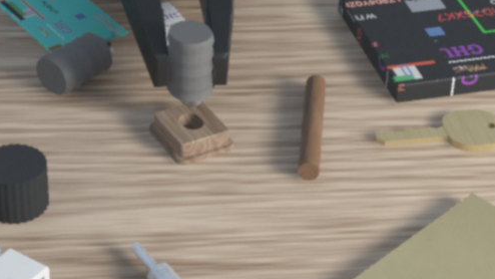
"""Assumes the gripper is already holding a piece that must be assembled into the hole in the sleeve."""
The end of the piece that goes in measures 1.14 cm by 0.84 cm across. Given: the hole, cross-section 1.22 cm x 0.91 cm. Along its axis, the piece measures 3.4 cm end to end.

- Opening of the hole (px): (191, 121)
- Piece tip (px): (189, 99)
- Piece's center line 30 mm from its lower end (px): (190, 39)
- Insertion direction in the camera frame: [-0.04, 0.83, 0.55]
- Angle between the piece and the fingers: 90°
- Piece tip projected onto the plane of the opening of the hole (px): (189, 111)

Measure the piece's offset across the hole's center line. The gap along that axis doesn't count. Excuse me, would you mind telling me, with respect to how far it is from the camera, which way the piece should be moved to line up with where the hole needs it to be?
Nearer the camera

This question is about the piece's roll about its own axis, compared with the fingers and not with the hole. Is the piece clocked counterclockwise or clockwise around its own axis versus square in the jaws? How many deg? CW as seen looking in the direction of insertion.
Counterclockwise, 24°

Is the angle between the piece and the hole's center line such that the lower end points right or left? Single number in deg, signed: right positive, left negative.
0

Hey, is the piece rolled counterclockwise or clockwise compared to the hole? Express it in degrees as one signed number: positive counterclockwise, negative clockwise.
0
